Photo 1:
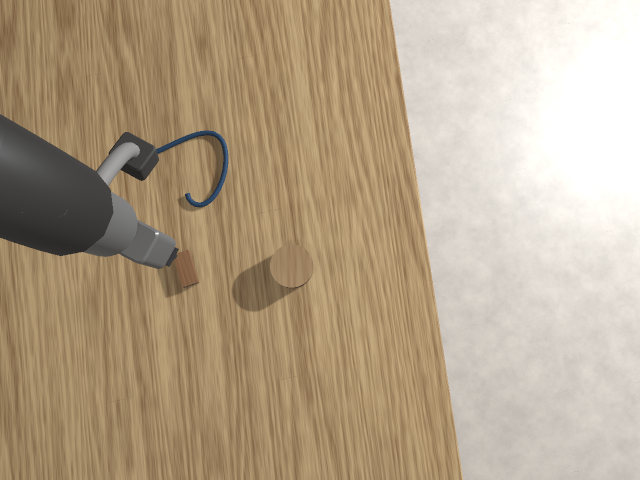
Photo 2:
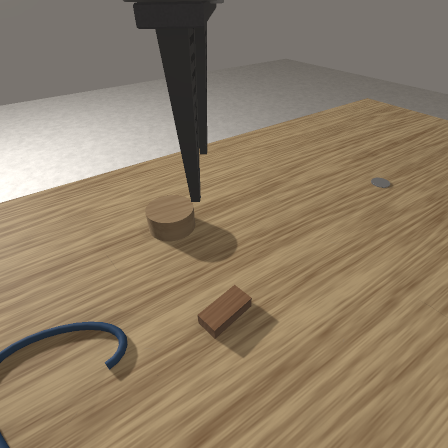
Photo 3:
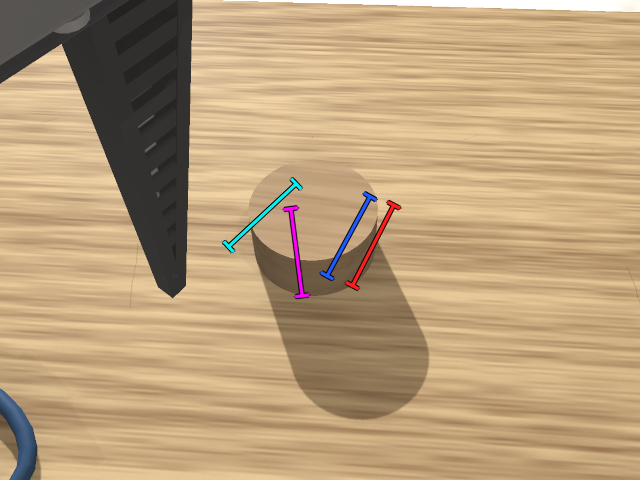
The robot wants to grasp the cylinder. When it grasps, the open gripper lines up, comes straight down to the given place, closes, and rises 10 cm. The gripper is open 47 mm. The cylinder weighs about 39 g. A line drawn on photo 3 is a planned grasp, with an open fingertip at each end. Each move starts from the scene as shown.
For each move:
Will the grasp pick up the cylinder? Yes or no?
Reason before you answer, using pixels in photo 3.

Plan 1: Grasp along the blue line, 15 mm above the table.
Open fingertips: (327, 275) and (370, 196)
Way in: a finger hits the cylinder at (321, 259).
Answer: No

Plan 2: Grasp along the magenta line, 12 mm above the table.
Open fingertips: (290, 208) and (302, 295)
Way in: a finger hits the cylinder at (284, 187).
Answer: No
